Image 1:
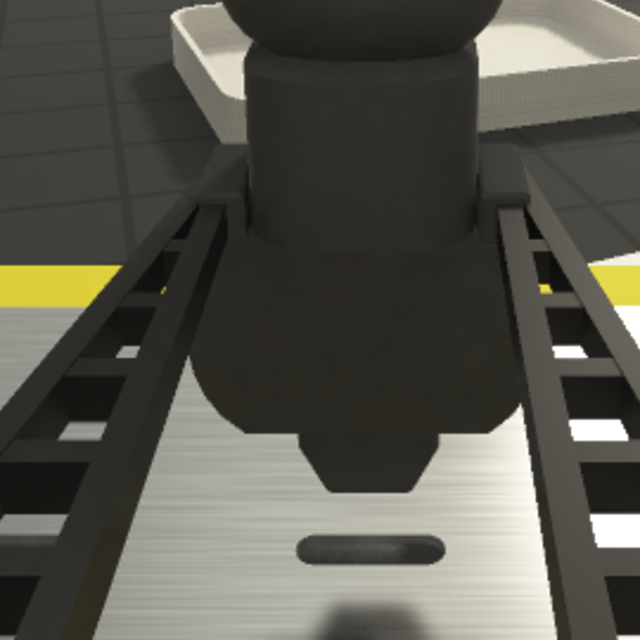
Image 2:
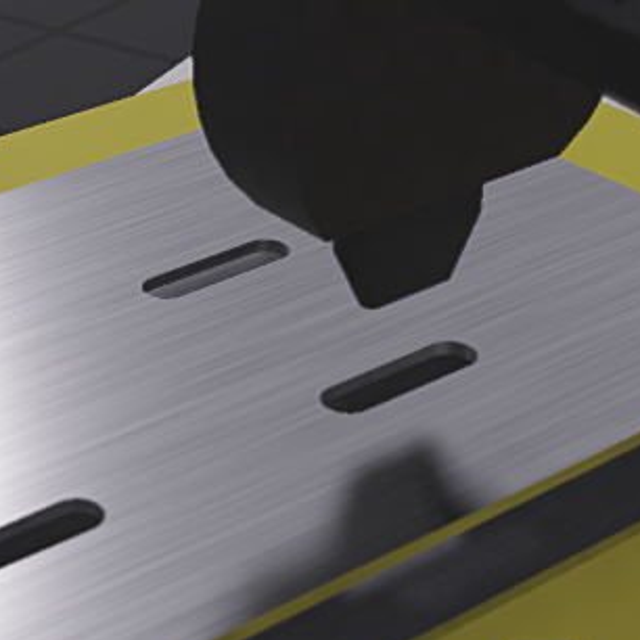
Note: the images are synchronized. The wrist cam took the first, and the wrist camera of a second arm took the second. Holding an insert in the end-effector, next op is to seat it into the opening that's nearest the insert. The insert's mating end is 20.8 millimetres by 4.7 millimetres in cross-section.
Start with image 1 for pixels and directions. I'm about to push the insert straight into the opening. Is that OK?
Yes. It's lined up and straight, so guide it straight in.
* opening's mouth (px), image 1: (370, 549)
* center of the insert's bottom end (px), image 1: (369, 486)
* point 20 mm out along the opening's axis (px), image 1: (369, 438)
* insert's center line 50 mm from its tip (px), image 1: (365, 176)
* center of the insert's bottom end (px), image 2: (404, 289)
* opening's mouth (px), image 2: (400, 376)
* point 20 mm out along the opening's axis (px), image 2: (408, 222)
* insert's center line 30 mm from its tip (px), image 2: (419, 34)
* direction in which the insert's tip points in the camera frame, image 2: [0.03, 0.79, 0.61]
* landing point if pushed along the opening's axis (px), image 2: (400, 376)
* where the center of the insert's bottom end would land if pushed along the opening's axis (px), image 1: (370, 549)
